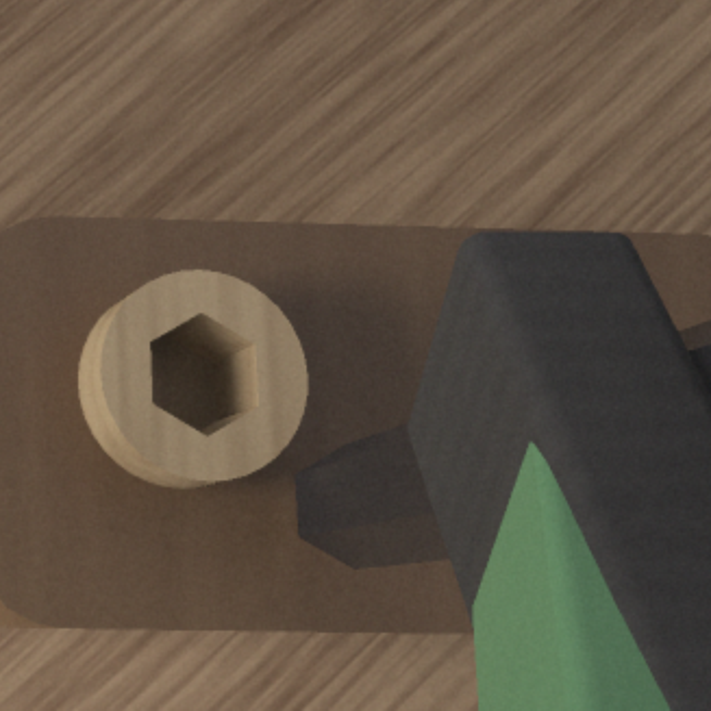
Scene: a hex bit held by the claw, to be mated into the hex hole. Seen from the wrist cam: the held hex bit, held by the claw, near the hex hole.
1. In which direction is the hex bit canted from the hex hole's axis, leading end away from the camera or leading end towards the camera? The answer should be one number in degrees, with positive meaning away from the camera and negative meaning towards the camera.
5
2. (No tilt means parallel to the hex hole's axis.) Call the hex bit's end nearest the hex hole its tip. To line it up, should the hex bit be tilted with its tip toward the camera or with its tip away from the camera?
Tilt it 5° with its tip toward the camera.
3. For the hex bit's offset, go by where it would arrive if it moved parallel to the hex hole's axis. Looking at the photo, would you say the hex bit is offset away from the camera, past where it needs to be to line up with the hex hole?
Yes
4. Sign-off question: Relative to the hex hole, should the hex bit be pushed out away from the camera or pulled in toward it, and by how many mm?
In toward the camera, 7 mm
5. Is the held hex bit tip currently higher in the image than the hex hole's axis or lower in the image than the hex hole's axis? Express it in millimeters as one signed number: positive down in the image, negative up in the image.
12
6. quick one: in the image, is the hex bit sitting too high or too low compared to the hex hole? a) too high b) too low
b
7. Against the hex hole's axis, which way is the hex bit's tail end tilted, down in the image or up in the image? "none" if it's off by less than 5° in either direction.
none
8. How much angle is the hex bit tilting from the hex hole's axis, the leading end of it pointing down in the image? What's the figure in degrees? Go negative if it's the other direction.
1
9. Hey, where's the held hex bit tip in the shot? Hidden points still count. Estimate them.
(347, 506)
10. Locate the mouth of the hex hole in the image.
(204, 374)
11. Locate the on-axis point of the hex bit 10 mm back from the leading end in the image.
(387, 497)
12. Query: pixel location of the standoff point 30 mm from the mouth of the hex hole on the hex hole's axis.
(349, 310)
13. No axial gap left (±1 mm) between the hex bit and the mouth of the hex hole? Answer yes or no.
yes
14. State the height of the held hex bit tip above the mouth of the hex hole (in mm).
0
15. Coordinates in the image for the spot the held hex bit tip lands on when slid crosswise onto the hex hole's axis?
(206, 373)
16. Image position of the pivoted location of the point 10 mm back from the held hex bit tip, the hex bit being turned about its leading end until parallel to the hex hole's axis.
(400, 498)
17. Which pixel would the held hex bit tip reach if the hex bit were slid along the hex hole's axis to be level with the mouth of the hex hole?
(345, 507)
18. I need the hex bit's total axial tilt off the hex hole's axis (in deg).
5
